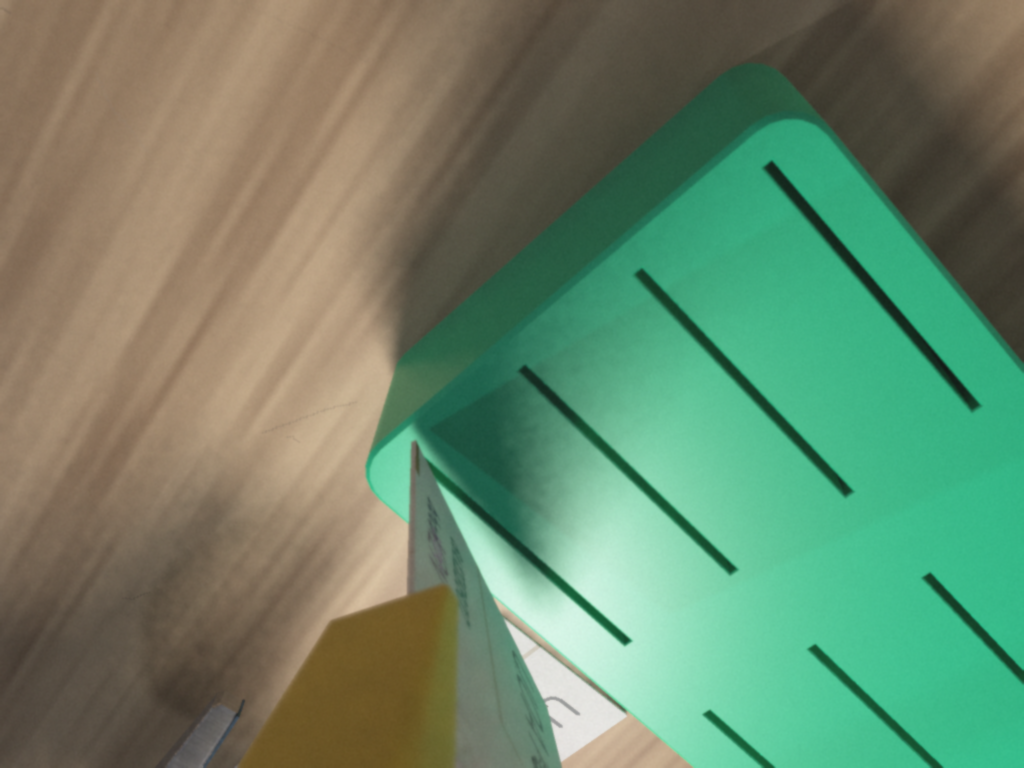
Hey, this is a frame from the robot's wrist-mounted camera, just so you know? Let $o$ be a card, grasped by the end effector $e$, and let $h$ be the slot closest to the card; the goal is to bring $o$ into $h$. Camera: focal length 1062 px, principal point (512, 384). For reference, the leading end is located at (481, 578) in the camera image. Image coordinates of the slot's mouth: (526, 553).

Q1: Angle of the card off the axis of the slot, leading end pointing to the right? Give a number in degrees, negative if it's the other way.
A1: -6
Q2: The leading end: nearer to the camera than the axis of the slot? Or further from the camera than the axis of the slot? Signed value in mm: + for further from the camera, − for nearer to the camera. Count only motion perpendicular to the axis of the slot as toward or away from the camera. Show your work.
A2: Leading end at (481, 578), slot at (526, 553)
Gap along the axis ≈ 7.3 mm
Pushed straight in, it lands at (484, 552)
Its miss has a component of 2.6 px further from the camera
Scale that way ≈ 4.57 px/mm
Offset = 2.6 / 4.57 = 0.6 mm
So: 0.6
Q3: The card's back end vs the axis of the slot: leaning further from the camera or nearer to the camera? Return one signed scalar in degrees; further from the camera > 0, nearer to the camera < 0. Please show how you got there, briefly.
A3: If it were straight, the card would be seen about 38° from end-on
It's seen about 21° from end-on
Its back end leans 38 - 21 = 17° nearer to the camera, so its leading end points further from the camera
So: -17
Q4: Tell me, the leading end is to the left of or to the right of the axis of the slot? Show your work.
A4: Leading end at (481, 578), slot at (526, 553)
Gap along the axis ≈ 7.3 mm
Pushed straight in, it lands at (484, 552)
Its miss has a component of 42.7 px to the left
Scale that way ≈ 5.64 px/mm
Offset = 42.7 / 5.64 = 7.6 mm
So: Left
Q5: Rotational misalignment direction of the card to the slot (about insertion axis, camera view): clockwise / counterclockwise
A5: clockwise
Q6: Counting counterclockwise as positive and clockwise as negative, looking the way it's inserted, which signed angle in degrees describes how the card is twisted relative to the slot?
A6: -20°
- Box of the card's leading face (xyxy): [414, 446, 544, 703]
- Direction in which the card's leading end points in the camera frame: [-0.09, -0.19, 0.98]
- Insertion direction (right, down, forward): [0.04, -0.46, 0.88]
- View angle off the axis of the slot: 37°
